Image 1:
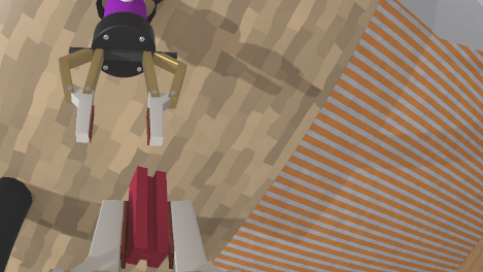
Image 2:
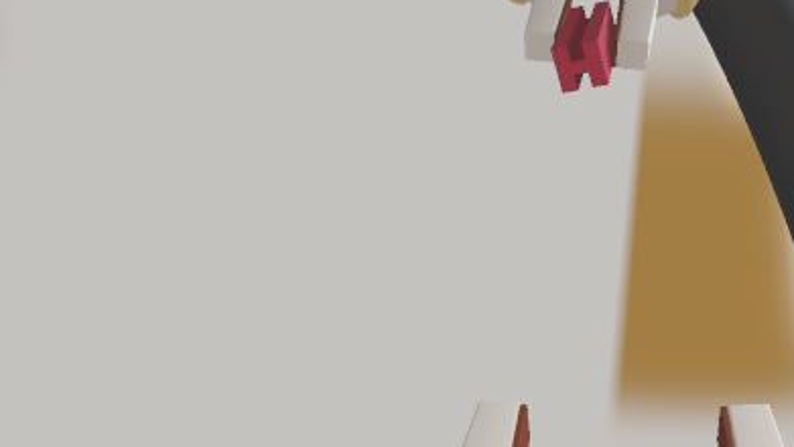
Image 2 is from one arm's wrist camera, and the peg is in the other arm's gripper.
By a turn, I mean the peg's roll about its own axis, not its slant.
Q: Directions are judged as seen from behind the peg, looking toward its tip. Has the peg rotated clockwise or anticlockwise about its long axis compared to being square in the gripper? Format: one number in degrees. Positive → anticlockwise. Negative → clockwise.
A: -17
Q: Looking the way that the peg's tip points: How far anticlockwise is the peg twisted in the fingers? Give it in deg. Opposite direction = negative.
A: -17
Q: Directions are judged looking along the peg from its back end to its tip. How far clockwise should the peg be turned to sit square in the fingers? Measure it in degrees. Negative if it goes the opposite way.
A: -17
